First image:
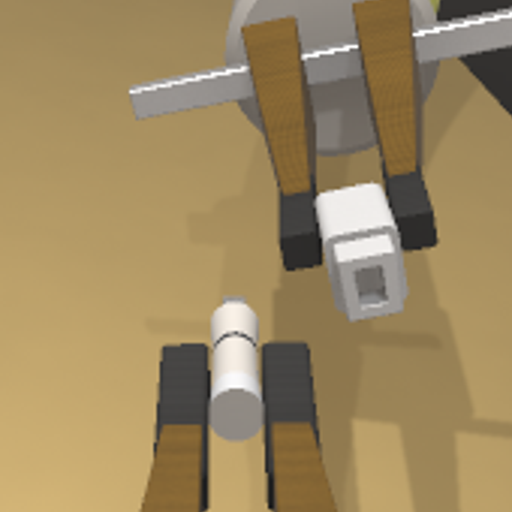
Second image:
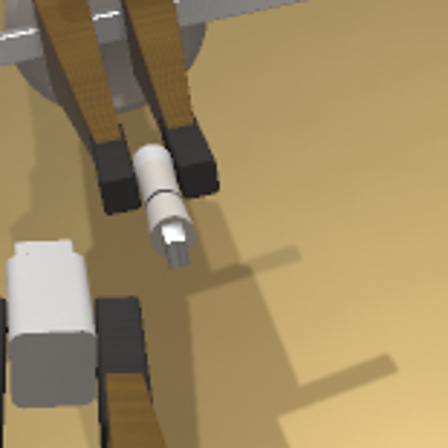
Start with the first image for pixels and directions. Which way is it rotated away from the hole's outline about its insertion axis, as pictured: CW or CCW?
CW

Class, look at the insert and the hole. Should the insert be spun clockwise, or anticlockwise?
anticlockwise

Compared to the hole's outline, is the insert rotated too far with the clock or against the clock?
with

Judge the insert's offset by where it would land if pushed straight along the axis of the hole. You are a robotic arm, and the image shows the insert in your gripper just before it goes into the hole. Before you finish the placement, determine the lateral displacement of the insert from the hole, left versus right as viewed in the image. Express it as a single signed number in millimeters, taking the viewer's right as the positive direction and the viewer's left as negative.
-22 mm

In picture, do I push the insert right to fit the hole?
Yes
